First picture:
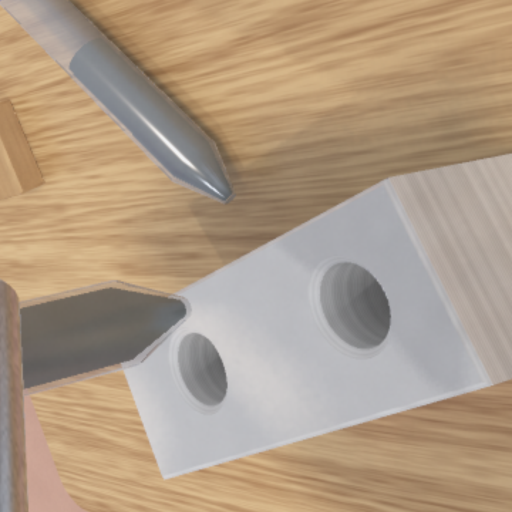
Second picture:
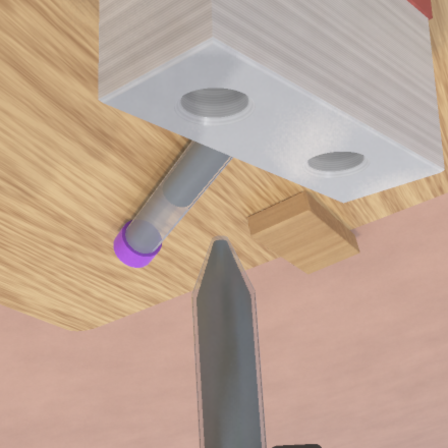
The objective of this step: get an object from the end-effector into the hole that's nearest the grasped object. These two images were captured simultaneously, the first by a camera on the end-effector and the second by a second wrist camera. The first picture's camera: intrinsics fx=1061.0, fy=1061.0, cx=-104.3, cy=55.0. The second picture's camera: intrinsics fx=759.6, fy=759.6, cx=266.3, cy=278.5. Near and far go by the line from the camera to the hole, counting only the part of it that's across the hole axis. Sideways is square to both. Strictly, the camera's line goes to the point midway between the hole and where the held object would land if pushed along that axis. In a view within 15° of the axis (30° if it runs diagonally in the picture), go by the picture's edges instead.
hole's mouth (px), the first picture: [348, 306]
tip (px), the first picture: [184, 307]
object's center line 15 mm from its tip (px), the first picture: [102, 328]
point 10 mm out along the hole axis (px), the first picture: [299, 319]
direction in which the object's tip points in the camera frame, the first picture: [0.91, -0.11, 0.39]
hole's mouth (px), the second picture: [215, 107]
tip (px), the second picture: [220, 237]
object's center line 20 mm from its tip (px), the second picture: [226, 337]
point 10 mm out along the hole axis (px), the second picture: [216, 155]
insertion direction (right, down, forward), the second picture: [-0.04, -0.97, 0.25]
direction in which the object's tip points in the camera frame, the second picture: [-0.07, -0.97, 0.22]
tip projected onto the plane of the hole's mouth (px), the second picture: [216, 130]
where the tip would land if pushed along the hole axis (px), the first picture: [297, 279]
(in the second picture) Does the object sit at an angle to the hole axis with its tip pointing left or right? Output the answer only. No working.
left
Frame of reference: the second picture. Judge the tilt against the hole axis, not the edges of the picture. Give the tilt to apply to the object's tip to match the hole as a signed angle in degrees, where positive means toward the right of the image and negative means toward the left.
+2°
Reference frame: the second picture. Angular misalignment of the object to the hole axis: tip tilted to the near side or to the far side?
near side
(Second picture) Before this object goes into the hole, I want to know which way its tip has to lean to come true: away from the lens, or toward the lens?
Away from the lens
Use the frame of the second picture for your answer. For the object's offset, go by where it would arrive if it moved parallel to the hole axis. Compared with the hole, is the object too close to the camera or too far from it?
Too far
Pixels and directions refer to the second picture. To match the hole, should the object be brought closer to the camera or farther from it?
Closer
